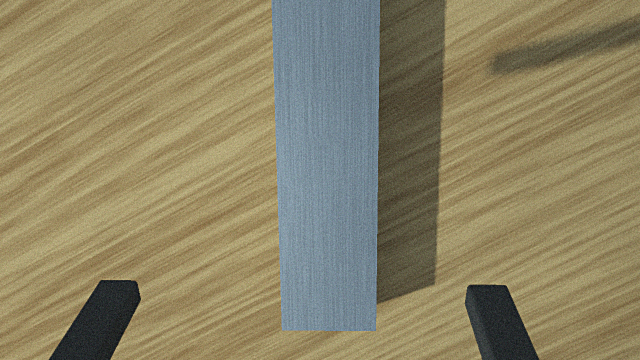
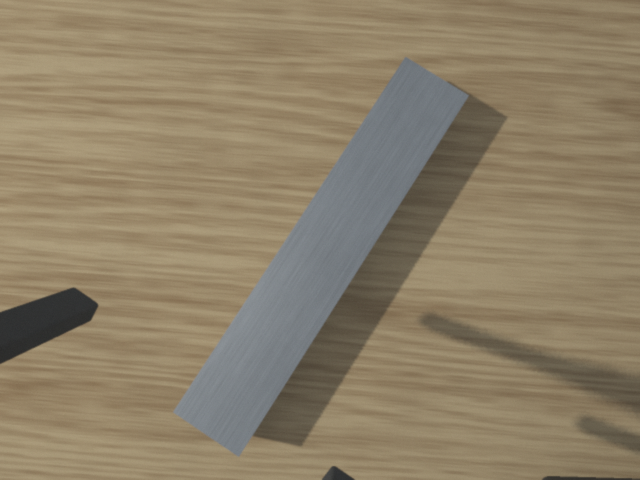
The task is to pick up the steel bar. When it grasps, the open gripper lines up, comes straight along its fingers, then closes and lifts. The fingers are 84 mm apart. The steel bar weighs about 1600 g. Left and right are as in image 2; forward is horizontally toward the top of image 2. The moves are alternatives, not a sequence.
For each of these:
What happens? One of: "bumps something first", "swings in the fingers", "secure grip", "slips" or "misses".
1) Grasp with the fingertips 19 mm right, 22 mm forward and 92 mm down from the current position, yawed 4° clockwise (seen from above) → swings in the fingers
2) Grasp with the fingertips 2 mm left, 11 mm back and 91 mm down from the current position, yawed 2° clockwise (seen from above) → swings in the fingers
